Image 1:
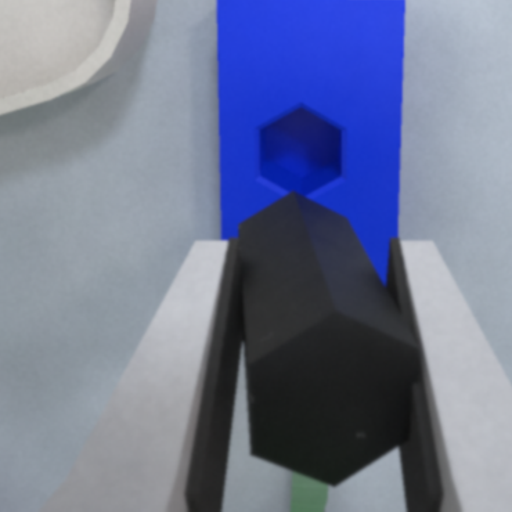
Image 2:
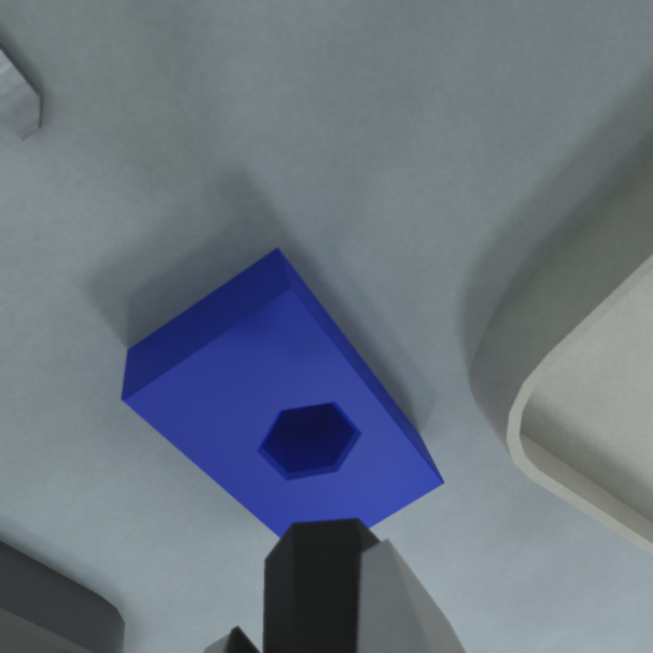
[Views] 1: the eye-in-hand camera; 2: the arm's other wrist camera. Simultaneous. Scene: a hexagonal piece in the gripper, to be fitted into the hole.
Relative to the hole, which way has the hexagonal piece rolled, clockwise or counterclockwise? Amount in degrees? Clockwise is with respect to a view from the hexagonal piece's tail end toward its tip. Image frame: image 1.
0°

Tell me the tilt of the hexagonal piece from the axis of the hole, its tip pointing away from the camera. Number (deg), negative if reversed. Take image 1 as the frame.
0

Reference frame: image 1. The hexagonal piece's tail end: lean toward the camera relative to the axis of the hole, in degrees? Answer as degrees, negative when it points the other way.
0

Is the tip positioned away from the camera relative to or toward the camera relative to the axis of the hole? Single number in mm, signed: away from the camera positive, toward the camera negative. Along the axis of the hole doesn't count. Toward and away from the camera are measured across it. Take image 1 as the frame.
5.6

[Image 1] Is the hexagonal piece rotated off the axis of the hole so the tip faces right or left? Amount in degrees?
Left, 9°

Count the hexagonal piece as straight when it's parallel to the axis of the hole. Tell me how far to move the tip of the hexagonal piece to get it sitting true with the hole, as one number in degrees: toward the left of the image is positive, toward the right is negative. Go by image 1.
-9°
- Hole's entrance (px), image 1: (300, 154)
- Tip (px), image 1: (293, 250)
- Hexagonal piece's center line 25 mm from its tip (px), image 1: (327, 371)
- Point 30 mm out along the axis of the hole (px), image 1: (295, 216)
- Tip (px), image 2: (327, 554)
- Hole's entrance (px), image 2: (310, 442)
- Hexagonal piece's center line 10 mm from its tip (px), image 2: (332, 629)
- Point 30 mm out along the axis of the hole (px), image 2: (351, 592)
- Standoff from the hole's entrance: 27.3 mm
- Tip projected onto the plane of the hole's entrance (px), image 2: (293, 422)
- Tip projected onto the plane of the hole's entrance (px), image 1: (298, 185)

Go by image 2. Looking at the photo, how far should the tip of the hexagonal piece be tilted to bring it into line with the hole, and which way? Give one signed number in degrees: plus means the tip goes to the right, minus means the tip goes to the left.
-9°
